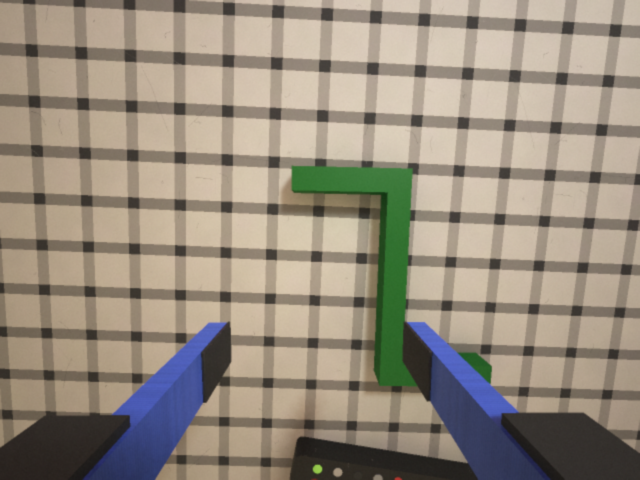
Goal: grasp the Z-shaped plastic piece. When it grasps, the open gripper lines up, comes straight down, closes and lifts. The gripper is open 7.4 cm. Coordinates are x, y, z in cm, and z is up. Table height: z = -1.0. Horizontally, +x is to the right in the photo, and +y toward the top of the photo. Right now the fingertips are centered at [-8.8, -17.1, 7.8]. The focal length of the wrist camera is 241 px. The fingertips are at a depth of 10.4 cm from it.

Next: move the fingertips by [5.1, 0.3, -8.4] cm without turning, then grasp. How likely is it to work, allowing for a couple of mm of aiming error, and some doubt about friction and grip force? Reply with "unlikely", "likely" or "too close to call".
likely

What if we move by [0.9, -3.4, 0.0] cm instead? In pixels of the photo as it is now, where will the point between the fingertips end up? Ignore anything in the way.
[338, 414]

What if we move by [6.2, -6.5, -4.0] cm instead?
[416, 408]

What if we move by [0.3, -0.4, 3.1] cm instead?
[327, 405]

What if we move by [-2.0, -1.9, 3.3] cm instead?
[250, 460]
